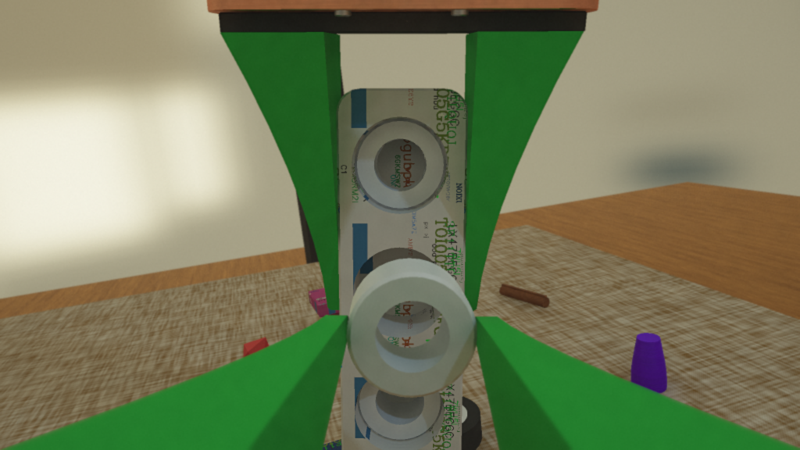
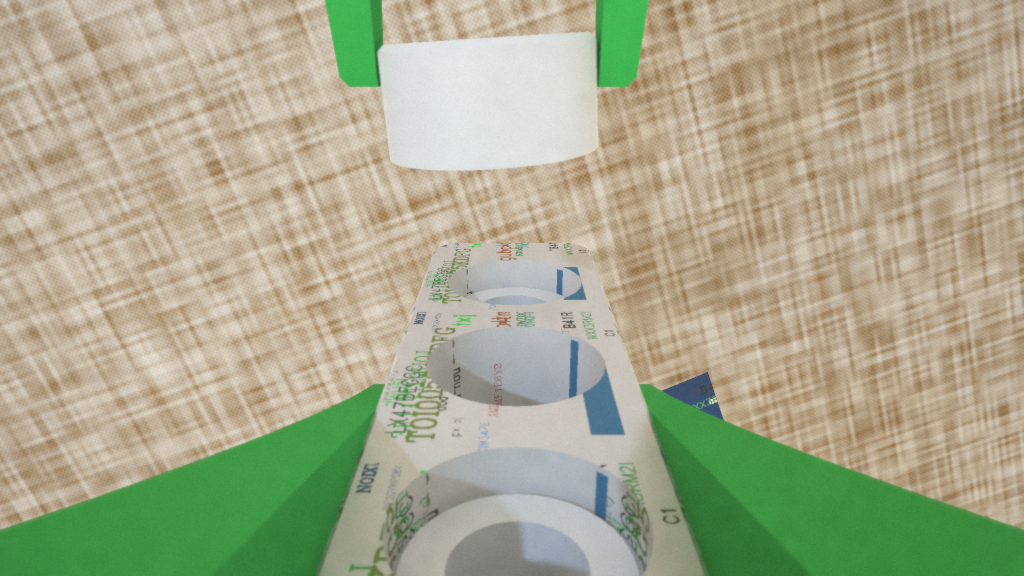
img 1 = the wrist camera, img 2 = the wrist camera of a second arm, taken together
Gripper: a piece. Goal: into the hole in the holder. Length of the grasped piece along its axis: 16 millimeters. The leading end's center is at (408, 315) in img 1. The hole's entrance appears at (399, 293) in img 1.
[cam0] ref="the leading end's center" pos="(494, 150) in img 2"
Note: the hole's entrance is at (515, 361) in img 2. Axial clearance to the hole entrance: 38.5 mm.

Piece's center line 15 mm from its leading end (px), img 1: (412, 335)
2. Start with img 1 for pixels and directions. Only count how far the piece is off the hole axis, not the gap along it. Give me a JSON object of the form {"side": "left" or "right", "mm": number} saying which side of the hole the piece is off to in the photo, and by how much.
{"side": "right", "mm": 3}
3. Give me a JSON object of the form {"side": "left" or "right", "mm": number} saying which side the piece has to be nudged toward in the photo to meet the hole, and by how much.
{"side": "left", "mm": 3}
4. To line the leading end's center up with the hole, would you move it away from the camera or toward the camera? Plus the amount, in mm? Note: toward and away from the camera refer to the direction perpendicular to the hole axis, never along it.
Away, 5 mm
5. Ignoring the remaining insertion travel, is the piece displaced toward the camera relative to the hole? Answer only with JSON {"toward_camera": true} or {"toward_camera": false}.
{"toward_camera": true}
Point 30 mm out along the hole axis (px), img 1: (397, 321)
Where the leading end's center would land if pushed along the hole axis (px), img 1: (409, 280)
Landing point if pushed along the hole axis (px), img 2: (496, 373)
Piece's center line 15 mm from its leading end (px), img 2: (487, 48)
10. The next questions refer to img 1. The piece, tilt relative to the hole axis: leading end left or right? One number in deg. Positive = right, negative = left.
-3
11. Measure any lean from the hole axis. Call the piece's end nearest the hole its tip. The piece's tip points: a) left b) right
a
